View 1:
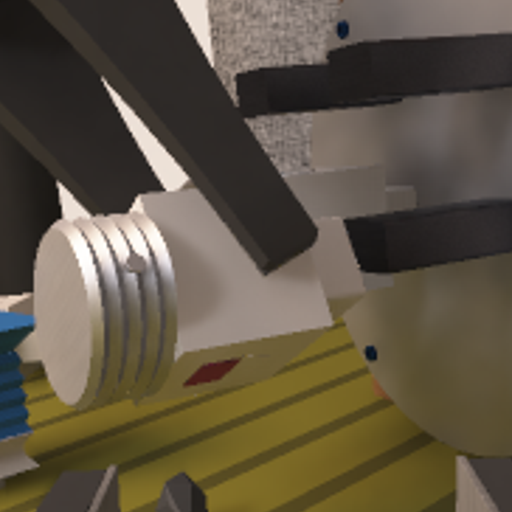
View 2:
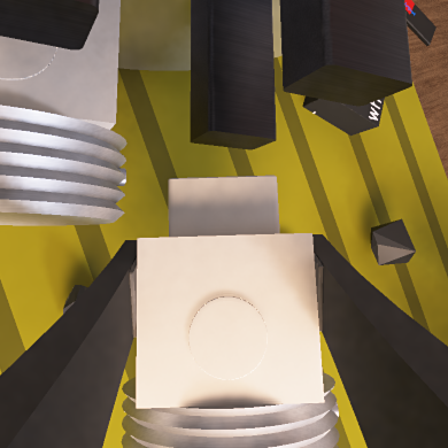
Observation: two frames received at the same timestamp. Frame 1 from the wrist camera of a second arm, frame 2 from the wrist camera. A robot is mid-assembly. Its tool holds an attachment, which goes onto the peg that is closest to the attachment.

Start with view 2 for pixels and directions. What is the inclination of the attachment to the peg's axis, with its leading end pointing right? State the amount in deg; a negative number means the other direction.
-1

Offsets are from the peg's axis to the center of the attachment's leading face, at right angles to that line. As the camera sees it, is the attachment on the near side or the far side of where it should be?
the far side

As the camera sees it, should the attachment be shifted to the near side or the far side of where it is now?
the near side

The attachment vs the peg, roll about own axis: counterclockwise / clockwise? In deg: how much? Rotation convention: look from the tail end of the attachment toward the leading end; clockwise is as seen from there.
Counterclockwise, 27°
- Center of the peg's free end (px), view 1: (364, 246)
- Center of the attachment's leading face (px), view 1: (330, 276)
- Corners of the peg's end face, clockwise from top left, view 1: (341, 218), (384, 220), (388, 275), (346, 269)
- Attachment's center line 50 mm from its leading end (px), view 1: (151, 304)
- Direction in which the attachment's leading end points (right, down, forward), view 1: [0.88, -0.15, 0.45]
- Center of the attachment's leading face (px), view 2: (222, 183)
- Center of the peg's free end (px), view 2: (233, 141)
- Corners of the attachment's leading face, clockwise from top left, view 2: (167, 178), (277, 174), (268, 187), (175, 190)
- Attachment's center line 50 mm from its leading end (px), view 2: (228, 366)
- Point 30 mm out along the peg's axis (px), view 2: (234, 248)
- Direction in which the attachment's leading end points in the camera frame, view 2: [-0.03, -0.98, 0.19]
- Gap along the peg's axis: 11 mm
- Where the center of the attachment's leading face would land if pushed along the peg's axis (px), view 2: (221, 146)
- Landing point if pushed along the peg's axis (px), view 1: (366, 270)

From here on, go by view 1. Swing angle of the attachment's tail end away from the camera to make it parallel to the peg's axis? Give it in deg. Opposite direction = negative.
1

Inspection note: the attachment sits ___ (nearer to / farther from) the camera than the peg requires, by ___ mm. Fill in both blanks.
Farther from, 1 mm
